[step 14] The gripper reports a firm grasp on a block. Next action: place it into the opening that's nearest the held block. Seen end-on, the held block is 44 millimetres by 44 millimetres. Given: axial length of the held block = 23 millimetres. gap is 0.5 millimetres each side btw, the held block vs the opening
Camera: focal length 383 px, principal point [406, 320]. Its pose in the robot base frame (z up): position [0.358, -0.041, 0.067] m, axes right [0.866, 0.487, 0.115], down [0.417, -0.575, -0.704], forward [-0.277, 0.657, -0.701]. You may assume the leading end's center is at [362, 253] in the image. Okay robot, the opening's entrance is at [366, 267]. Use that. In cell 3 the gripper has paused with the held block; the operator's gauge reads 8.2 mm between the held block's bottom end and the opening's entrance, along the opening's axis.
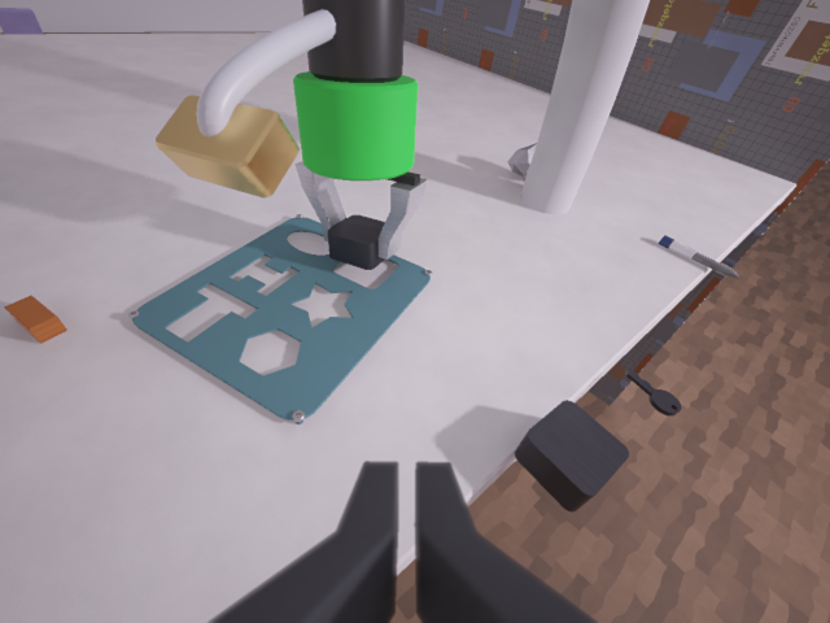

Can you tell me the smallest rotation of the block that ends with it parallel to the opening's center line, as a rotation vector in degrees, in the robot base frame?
[4, 7, 0]

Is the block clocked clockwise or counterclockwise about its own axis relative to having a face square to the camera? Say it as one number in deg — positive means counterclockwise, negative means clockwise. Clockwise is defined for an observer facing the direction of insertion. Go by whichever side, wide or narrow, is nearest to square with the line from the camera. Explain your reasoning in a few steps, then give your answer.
Across its leading end, its midline runs from [341, 247] to [384, 260]
Square to the camera, that would run from [337, 253] to [387, 253]
So it's rolled about 33° clockwise
So: -33

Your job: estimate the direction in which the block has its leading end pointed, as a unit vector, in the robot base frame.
[0.12, -0.06, -0.99]

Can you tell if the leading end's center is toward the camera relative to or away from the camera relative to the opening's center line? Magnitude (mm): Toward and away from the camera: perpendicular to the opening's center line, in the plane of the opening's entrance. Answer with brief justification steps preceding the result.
Leading end at [362, 253], opening at [366, 267]
Gap along the axis ≈ 8.2 mm
Pushed straight in, it lands at [362, 261]
Its miss has a component of 5.8 px away from the camera
Scale that way ≈ 0.69 px/mm
Offset = 5.8 / 0.69 = 8.4 mm
So: Away, 8.4 mm

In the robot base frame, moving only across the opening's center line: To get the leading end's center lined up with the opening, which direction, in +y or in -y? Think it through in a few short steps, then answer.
Move right ≈ 3.9 mm, along [0.85, 0.53, 0.00]
Move away from the camera ≈ -8.4 mm, along [-0.53, 0.85, 0.00]
y: 3.9 × 0.53 + -8.4 × 0.85 = -5.1 mm
So: -y

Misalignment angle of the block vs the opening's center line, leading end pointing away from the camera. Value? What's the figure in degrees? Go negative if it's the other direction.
-7

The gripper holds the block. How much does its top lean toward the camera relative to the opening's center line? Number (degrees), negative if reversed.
-7

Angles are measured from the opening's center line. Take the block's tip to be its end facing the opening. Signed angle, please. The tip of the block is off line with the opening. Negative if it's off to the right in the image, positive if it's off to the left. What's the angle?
-4°

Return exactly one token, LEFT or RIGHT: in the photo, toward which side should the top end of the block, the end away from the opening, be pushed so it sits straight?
RIGHT

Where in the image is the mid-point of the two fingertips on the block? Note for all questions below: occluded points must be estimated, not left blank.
[361, 244]

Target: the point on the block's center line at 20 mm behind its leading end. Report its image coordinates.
[362, 232]

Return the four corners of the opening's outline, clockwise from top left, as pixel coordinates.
[329, 270], [359, 246], [401, 264], [374, 290]

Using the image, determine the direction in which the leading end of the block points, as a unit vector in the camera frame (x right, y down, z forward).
[-0.04, 0.78, 0.62]

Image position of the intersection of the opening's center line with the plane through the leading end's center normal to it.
[366, 259]
